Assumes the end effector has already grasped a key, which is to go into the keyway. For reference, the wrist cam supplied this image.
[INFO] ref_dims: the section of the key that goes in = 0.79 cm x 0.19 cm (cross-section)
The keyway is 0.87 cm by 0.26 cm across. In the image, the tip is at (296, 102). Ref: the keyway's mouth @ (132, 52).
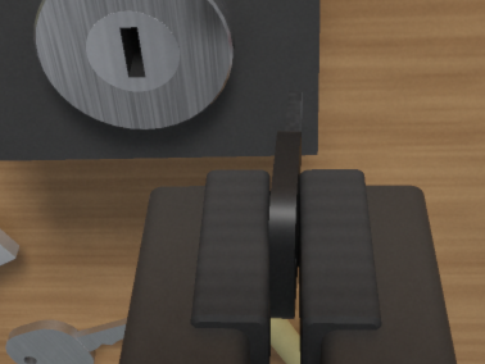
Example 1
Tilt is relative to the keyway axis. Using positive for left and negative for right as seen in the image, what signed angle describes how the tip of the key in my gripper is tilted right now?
-4°

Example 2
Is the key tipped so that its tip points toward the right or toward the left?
Its tip points toward the right.

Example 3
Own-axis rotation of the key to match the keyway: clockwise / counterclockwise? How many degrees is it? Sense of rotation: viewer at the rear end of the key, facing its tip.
counterclockwise, 1 deg

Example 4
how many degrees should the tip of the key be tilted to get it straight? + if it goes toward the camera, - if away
+4°

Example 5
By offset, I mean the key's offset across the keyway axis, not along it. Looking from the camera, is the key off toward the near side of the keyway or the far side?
Far side

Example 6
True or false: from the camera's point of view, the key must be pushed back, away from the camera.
False

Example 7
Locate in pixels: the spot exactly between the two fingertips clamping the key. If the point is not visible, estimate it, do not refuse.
(284, 220)

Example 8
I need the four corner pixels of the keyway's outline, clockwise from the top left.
(119, 27), (137, 26), (145, 77), (128, 77)

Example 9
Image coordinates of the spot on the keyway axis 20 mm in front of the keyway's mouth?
(112, 138)

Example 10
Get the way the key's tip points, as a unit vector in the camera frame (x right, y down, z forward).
[0.12, -0.64, 0.76]

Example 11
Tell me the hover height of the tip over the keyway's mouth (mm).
2.1 mm

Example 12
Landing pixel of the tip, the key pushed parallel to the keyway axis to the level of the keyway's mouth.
(295, 94)

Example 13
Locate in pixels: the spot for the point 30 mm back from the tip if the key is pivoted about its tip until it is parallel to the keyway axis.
(299, 249)
